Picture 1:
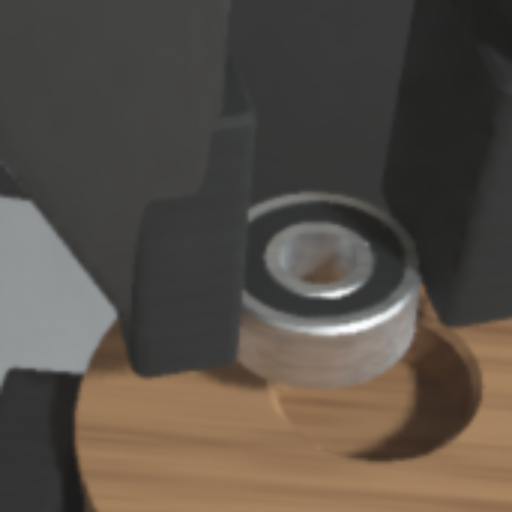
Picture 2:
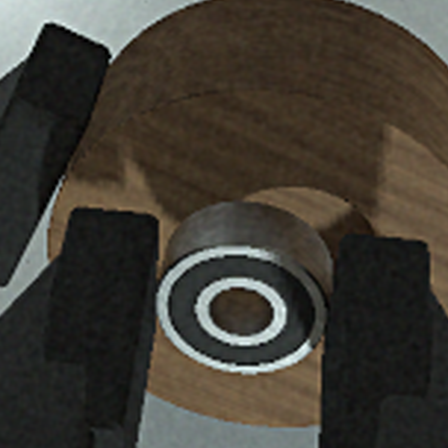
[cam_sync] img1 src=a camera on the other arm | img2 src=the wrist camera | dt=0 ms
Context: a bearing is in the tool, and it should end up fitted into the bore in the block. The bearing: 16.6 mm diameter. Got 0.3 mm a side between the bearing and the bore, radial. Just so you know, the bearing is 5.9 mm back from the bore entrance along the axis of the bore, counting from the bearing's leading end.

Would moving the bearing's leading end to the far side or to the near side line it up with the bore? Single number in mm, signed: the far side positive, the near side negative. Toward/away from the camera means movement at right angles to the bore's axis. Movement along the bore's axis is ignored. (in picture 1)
-1.1
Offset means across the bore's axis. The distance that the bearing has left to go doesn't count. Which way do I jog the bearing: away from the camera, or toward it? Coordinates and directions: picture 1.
toward
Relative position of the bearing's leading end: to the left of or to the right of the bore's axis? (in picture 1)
left
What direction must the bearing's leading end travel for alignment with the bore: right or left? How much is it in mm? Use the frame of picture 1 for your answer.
right, 5.4 mm
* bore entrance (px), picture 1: (374, 377)
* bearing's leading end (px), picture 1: (316, 316)
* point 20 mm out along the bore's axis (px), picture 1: (393, 198)
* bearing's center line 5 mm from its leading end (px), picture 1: (318, 271)
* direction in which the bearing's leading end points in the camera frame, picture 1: [-0.06, 0.66, 0.75]
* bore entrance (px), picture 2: (296, 257)
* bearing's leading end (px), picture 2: (247, 267)
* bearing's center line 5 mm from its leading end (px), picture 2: (242, 301)
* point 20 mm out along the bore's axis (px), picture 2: (280, 398)
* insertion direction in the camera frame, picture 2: [0.09, -0.60, 0.79]
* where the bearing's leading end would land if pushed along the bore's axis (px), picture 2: (253, 230)
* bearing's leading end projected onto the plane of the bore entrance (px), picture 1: (313, 363)
